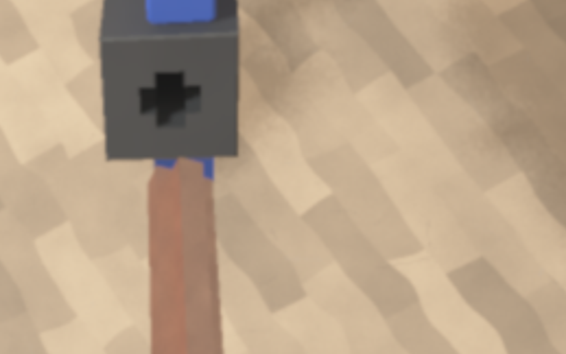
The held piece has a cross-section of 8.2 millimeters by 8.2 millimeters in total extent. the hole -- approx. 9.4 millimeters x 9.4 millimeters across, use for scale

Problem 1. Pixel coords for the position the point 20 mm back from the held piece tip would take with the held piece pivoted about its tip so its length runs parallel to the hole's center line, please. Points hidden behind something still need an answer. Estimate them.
[178, 261]

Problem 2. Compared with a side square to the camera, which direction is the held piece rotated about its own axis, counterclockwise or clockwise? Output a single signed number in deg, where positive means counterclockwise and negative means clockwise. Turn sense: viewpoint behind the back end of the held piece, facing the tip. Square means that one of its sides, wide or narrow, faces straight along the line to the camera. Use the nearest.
-23

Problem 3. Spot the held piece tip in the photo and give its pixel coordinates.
[179, 179]

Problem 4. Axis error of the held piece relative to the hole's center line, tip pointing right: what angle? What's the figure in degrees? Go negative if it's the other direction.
-2

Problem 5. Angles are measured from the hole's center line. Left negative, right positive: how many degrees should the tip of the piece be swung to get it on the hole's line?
2°

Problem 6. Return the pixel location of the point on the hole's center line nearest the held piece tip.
[168, 186]

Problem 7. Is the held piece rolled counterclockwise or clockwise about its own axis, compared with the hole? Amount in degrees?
22° clockwise

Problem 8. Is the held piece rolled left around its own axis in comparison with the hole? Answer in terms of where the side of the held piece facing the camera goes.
No

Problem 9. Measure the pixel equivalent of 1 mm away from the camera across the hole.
6.0

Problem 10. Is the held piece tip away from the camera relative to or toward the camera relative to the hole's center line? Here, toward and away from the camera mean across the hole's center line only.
Toward

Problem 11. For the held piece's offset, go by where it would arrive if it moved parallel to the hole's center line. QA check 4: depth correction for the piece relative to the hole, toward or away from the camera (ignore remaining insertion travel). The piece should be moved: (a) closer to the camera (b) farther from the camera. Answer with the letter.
b

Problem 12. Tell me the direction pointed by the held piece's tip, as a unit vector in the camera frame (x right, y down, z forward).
[0.04, -0.79, 0.61]

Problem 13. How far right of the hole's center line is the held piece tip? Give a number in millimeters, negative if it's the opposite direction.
+1.6

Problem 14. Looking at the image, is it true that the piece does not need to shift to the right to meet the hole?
Yes

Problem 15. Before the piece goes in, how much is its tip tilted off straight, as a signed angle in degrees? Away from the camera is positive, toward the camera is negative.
-12°

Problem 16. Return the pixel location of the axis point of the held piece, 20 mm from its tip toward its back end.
[184, 286]

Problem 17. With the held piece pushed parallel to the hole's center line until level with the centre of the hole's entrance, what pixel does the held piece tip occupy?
[180, 94]
